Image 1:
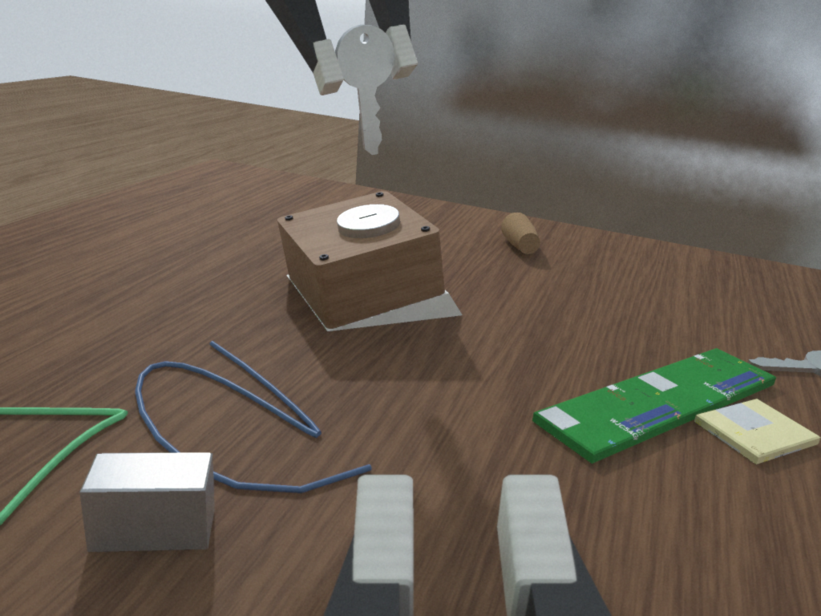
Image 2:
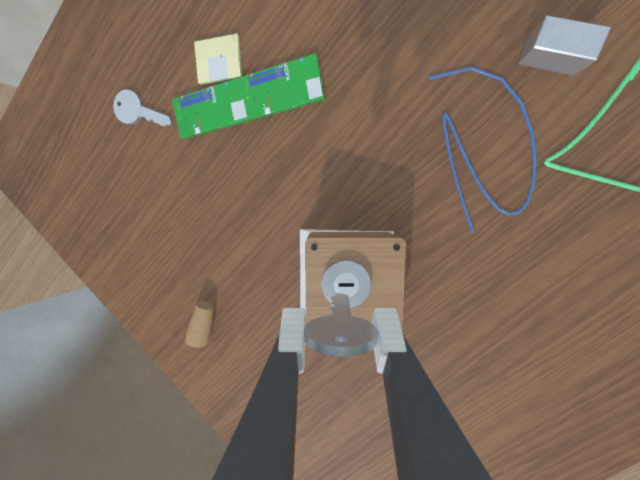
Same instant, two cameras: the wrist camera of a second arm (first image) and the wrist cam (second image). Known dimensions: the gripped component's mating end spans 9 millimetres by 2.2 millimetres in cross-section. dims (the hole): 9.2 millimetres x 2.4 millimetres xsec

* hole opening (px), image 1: (367,216)
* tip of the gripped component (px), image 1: (374,153)
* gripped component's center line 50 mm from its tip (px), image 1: (362,34)
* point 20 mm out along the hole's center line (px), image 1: (362,175)
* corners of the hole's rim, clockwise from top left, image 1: (357,217), (376,213), (378,214), (359,219)
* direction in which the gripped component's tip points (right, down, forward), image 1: [0.07, 0.88, 0.47]
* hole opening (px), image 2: (346,285)
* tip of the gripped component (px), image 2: (338,295)
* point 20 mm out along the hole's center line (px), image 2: (349,296)
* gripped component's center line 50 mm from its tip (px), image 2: (340,345)
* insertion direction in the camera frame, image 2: [0.01, -0.14, 0.99]
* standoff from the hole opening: 0.029 m
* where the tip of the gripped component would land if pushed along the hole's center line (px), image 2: (336,279)
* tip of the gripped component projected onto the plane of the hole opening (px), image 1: (382,215)

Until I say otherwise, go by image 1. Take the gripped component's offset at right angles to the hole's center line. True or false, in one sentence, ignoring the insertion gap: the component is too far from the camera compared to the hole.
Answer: False, it is not too far from the camera.

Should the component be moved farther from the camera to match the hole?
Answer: Yes

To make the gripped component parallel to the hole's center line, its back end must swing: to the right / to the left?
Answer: left

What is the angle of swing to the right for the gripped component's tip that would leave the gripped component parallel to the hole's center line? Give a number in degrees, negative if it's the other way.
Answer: 2
